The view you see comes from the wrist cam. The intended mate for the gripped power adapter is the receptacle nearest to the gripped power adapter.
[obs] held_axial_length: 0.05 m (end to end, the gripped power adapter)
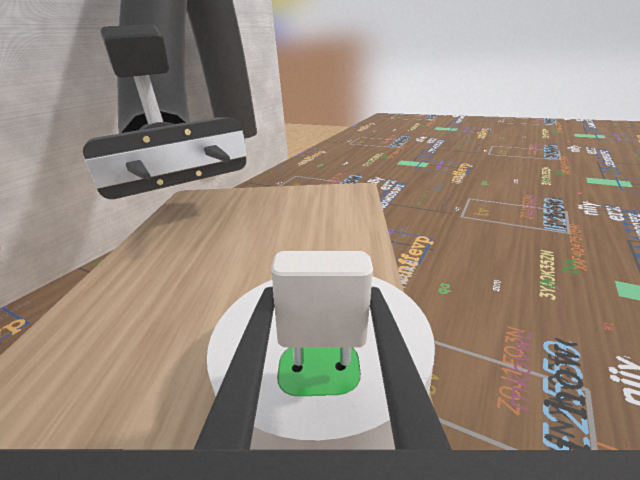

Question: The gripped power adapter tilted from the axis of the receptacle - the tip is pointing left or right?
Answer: left

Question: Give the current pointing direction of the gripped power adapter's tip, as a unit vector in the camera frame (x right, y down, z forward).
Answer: [0.00, 0.87, 0.49]

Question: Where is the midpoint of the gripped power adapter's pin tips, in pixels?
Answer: (321, 361)

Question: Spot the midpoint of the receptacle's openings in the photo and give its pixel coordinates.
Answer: (318, 367)

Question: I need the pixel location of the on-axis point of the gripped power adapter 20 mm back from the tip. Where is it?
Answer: (321, 325)

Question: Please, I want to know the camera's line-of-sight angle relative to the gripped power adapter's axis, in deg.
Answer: 41

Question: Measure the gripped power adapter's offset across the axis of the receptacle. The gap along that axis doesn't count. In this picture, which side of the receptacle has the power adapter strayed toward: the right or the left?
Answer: It has strayed toward the right.

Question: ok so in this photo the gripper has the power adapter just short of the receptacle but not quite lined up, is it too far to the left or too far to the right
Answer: too far to the right

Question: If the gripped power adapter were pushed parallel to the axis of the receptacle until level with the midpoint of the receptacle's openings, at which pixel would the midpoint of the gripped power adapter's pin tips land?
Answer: (323, 375)

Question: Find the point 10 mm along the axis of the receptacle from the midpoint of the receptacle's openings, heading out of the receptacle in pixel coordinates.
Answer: (317, 350)

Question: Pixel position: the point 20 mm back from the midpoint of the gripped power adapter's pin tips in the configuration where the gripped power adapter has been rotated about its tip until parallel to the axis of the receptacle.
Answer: (318, 325)

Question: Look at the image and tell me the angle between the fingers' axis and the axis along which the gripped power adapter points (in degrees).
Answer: 90

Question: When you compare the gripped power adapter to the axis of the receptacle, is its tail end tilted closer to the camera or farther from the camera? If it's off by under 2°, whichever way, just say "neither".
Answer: neither

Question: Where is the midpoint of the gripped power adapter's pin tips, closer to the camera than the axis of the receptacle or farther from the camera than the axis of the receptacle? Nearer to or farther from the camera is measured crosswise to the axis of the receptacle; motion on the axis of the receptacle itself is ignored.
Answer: closer

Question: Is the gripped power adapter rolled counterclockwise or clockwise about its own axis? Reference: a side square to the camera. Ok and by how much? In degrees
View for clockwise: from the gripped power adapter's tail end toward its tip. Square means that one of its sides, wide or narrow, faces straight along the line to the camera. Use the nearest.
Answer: 0°

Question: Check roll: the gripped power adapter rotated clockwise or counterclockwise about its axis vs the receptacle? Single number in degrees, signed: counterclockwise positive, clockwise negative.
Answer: 0

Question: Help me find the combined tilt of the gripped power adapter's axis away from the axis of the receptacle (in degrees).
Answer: 3
